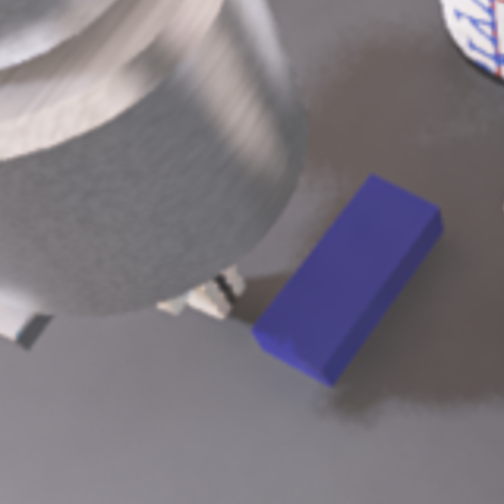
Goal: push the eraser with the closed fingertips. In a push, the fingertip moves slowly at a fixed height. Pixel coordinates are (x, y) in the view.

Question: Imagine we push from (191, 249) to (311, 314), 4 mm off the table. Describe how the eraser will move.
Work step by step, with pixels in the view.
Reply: In the view, it goes mostly right.
The center of mass is at (351, 278).
The push's line passes below the center of mass.
Pushing right, below the center of mass, turns it counterclockwise.
Answer: It slides, and turns counterclockwise by about 20° (seen from above).
